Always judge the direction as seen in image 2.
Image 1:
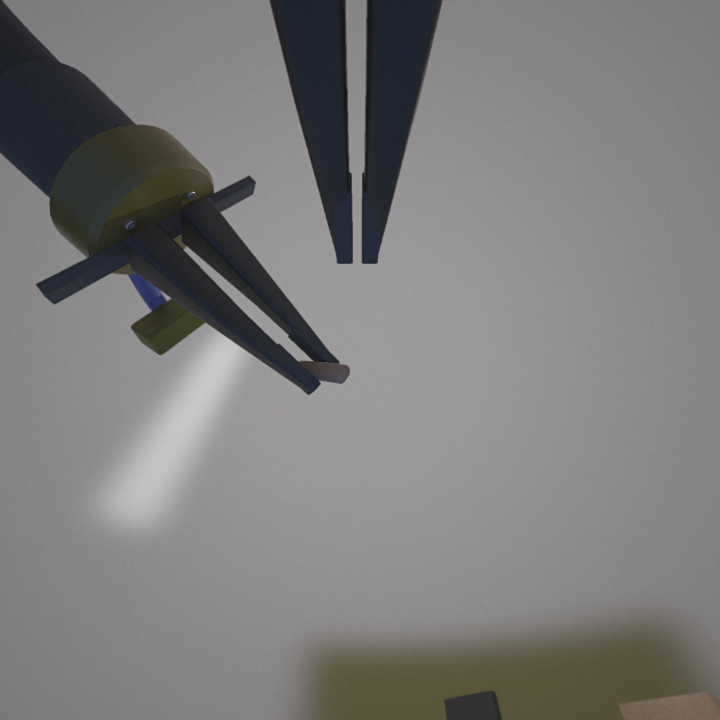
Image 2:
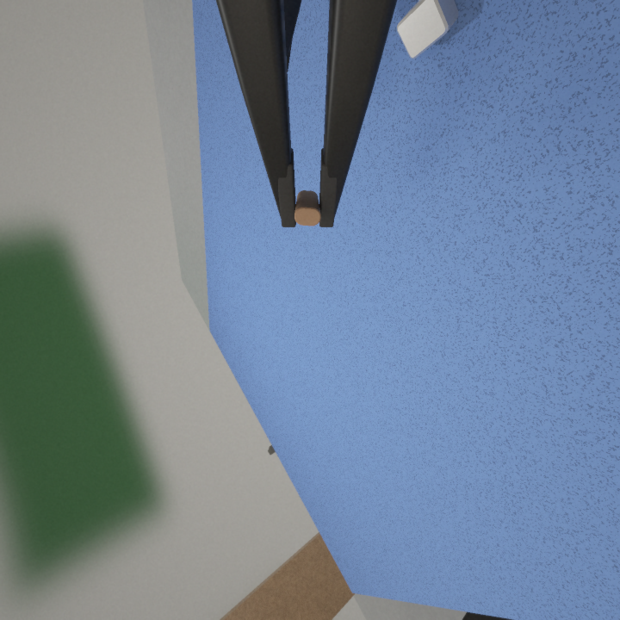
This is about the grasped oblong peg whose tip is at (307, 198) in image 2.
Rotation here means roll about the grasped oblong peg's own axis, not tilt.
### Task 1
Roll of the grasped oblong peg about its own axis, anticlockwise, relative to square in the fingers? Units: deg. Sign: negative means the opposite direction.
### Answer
-4
